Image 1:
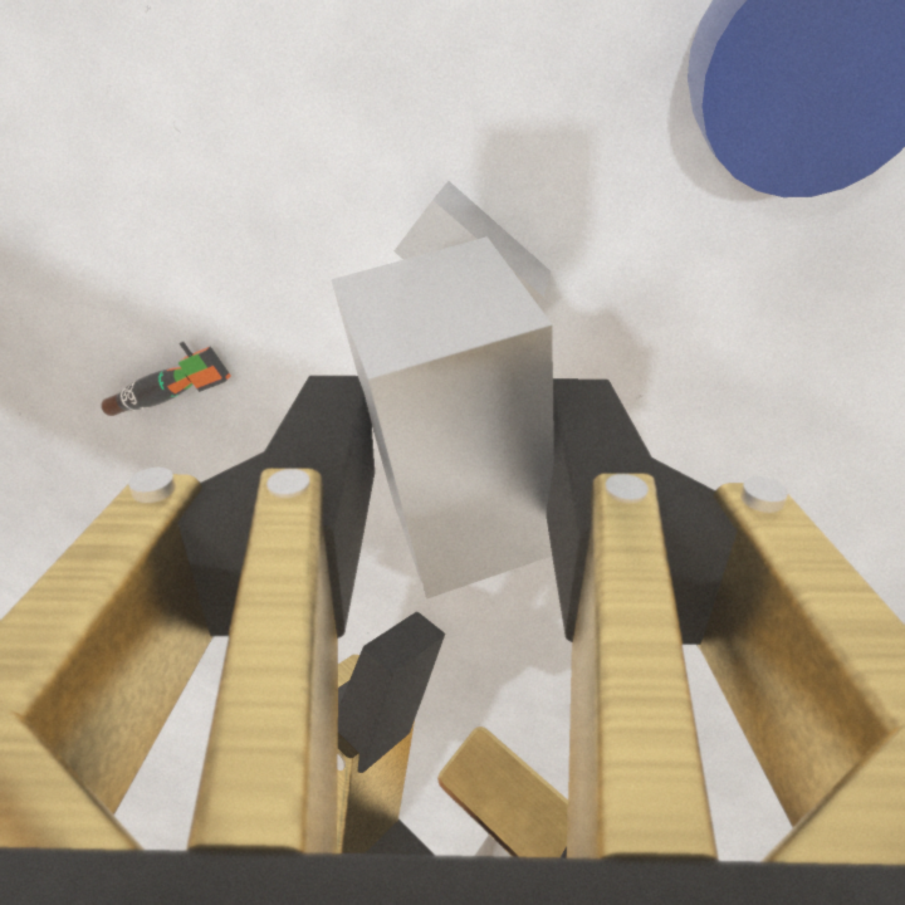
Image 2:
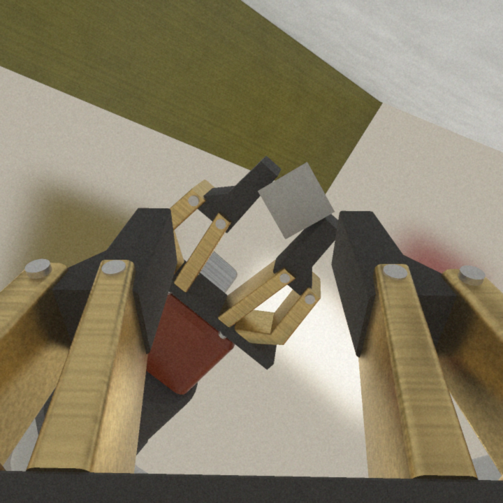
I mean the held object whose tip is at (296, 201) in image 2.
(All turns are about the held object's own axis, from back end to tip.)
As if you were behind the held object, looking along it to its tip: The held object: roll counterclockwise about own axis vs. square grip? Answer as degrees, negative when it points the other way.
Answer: 19

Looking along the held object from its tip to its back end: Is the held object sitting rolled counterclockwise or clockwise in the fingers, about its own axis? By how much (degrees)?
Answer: 19° clockwise
